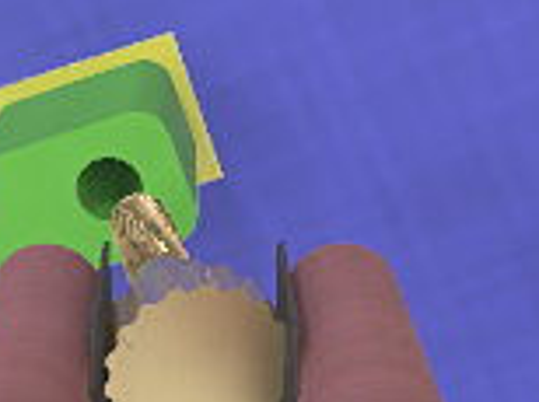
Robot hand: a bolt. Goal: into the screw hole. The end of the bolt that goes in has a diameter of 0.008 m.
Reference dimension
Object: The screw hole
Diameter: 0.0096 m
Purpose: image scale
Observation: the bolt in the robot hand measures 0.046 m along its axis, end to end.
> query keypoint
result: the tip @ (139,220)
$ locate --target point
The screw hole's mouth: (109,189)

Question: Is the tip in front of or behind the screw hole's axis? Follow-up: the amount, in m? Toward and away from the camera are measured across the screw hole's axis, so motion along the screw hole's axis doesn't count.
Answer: 0.0001 m behind
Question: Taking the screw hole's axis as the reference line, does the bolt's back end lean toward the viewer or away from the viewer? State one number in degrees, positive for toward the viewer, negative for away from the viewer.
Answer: 4
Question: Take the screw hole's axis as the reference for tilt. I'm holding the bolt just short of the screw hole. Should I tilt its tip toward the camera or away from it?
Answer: Toward the camera.
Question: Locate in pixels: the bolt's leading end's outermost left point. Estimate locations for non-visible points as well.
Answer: (111,217)
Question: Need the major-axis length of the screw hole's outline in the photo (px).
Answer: 68
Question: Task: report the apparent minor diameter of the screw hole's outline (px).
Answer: 63
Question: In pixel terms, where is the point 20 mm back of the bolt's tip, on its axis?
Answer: (161,275)
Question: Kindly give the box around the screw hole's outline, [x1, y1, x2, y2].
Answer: [75, 157, 143, 220]
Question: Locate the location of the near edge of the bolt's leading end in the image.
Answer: (143,193)
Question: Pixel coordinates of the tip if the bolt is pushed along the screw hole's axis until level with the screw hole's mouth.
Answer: (142,194)
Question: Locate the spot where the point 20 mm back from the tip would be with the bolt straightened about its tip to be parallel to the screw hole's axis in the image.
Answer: (132,282)
